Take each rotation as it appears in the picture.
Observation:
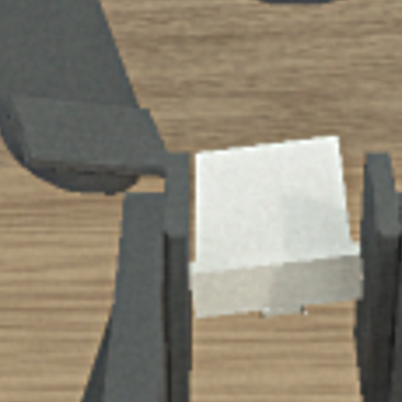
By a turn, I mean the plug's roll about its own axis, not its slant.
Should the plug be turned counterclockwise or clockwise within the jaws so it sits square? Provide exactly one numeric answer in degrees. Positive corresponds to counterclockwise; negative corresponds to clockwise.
-9
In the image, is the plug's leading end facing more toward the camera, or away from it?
Away
